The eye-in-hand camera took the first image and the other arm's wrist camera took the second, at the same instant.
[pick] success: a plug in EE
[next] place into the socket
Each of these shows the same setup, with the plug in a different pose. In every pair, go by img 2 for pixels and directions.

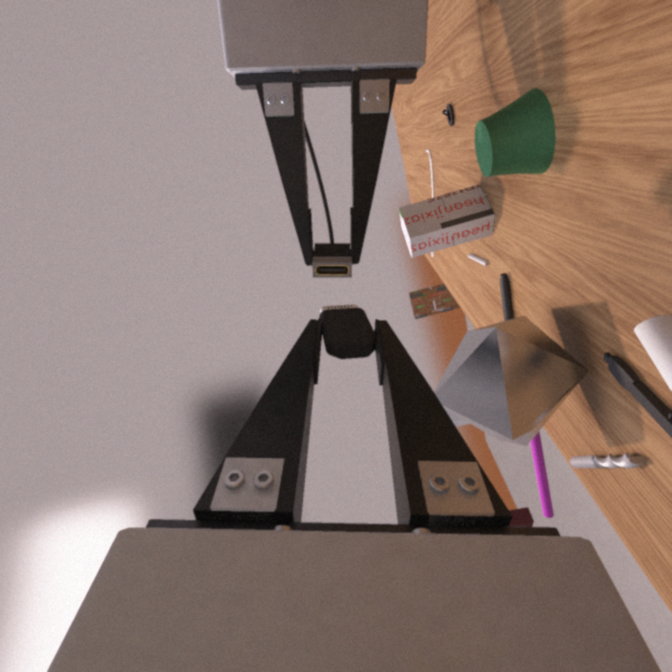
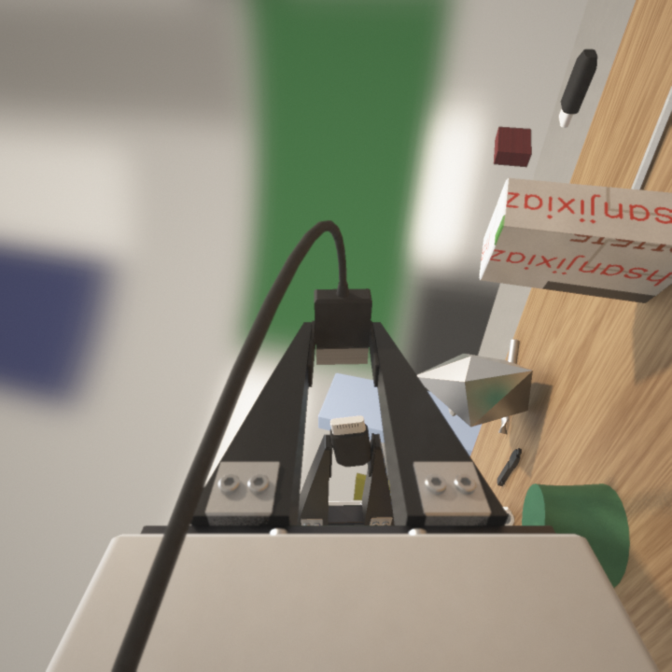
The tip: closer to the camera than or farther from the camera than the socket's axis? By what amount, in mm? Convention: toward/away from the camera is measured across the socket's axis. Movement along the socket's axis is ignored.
Farther, 0.6 mm
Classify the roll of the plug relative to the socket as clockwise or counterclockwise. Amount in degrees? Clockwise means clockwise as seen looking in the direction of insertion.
0°
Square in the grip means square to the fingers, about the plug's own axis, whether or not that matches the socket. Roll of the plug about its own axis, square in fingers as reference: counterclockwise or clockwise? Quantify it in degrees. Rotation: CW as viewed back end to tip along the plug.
0°
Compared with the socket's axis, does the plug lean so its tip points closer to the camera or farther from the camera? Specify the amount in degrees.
Farther, 2°

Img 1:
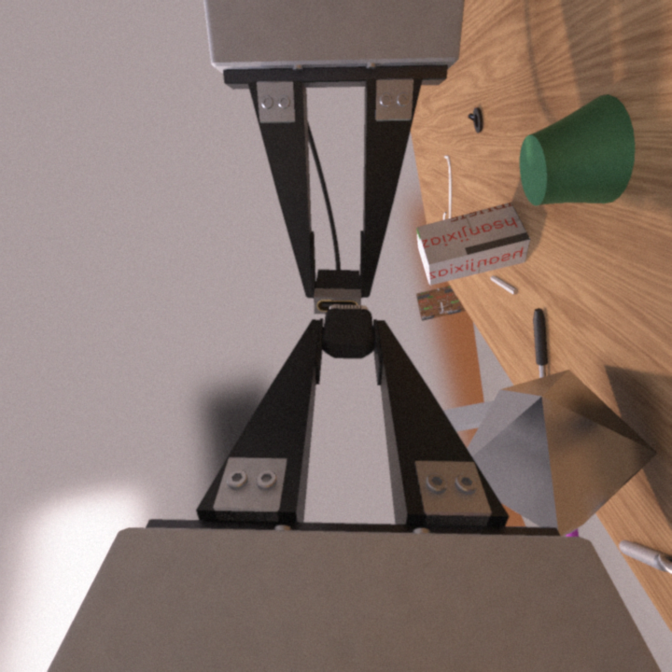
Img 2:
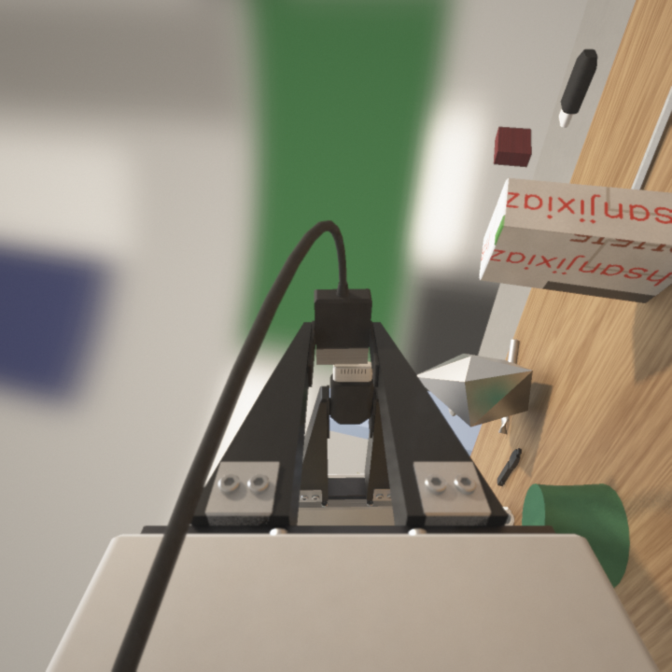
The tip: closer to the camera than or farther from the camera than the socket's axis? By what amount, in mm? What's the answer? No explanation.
Closer, 0.2 mm
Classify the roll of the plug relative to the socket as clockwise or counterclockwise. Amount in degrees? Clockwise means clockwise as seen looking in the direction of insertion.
Counterclockwise, 1°
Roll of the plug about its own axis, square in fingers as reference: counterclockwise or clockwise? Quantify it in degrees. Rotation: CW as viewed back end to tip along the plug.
0°
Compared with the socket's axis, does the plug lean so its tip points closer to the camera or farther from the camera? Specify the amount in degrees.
Farther, 3°

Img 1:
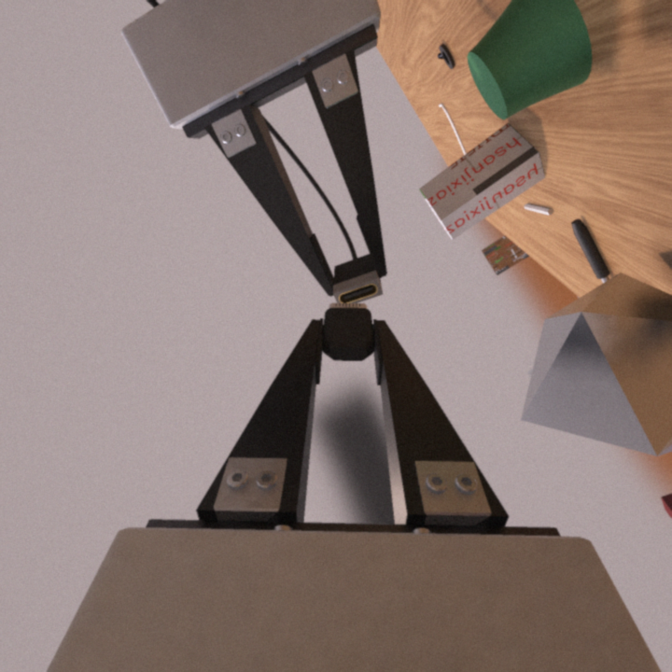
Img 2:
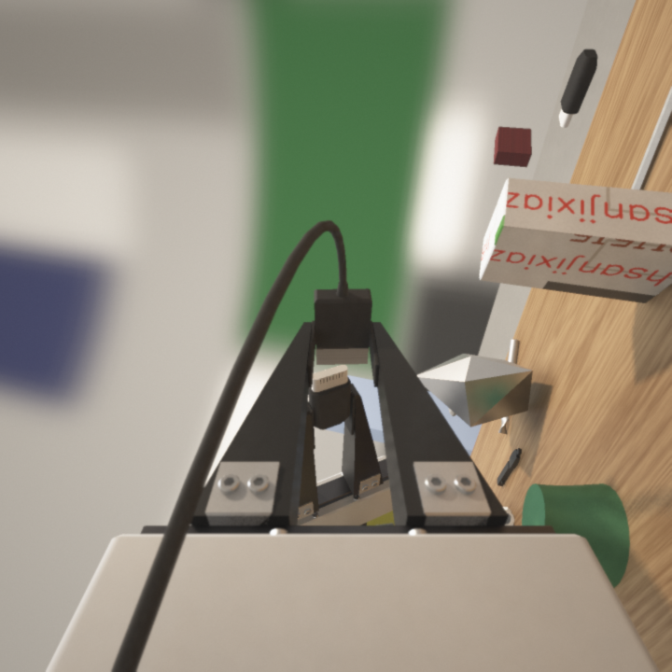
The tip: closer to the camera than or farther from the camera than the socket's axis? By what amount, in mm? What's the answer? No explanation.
0.0 mm
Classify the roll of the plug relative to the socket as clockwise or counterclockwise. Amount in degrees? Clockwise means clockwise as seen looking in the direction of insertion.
Clockwise, 22°
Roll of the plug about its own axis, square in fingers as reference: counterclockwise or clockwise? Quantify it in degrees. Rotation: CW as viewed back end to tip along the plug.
0°
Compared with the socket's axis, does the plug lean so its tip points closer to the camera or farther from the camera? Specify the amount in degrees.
Farther, 1°

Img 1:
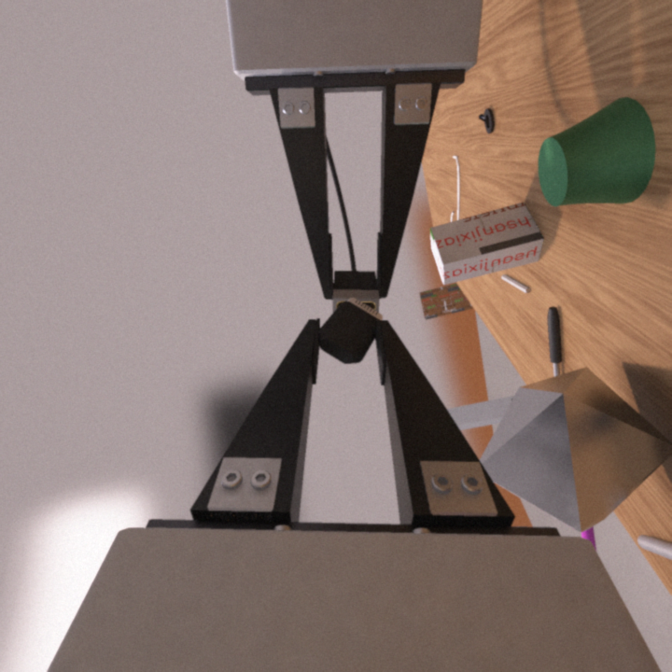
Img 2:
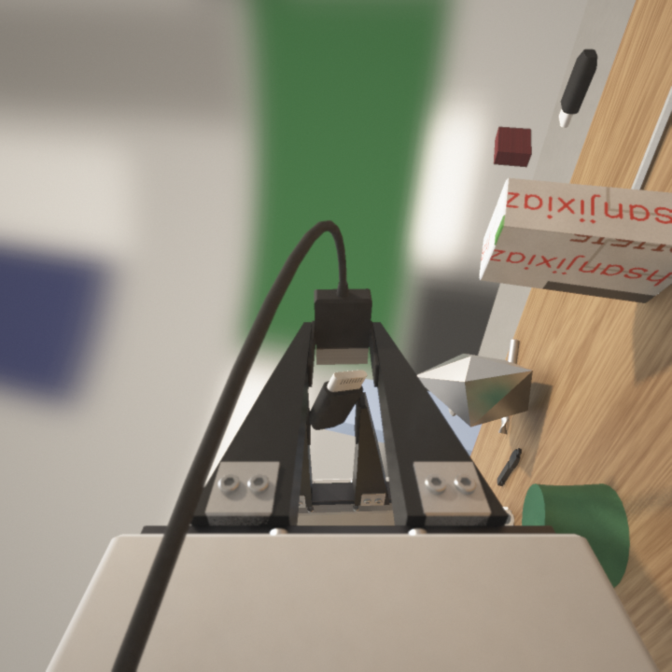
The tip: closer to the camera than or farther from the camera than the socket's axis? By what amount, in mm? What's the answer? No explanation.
Closer, 3.2 mm
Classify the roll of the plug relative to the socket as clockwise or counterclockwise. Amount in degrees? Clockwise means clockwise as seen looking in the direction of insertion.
Clockwise, 24°
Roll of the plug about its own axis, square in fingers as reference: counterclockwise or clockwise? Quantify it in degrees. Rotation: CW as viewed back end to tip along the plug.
Clockwise, 24°
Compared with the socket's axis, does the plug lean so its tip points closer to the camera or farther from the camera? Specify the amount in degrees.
Farther, 3°

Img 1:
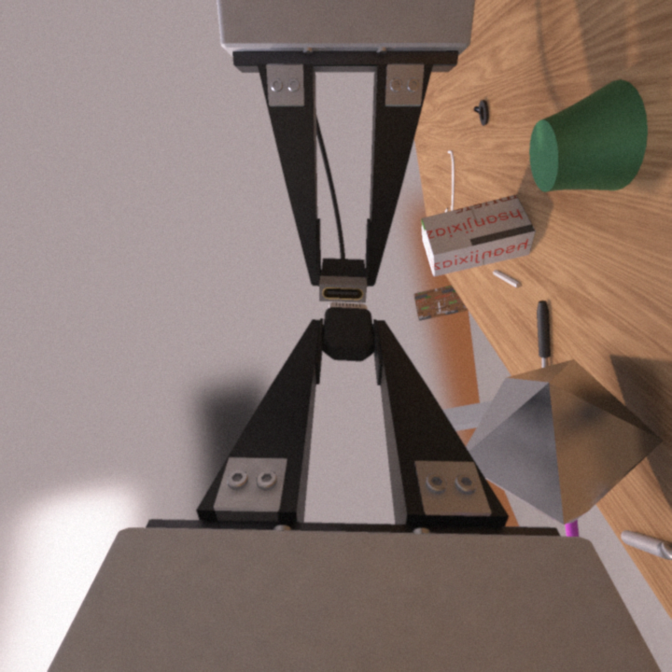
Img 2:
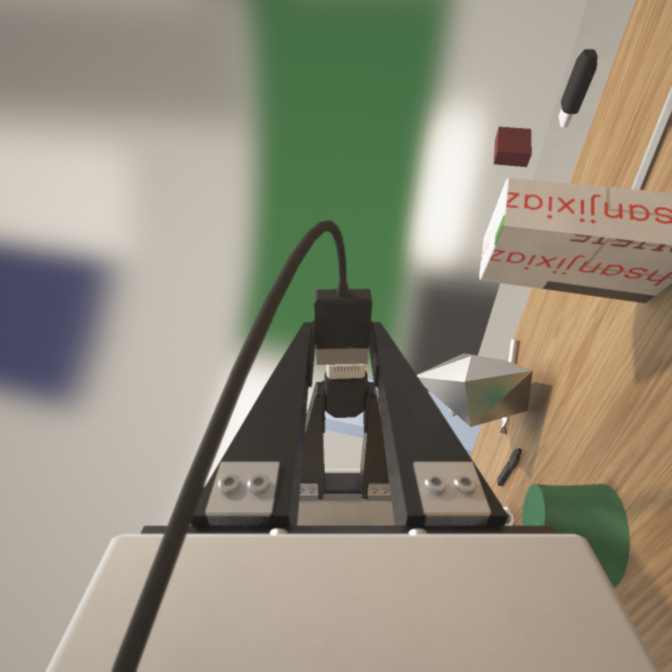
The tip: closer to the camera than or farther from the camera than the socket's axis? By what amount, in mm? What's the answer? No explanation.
Farther, 4.4 mm
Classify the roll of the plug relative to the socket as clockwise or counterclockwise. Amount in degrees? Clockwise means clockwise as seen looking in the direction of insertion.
Clockwise, 1°
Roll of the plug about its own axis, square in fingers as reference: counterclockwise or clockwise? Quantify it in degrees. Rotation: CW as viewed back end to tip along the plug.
Clockwise, 3°
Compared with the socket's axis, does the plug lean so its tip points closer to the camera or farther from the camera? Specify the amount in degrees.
0°
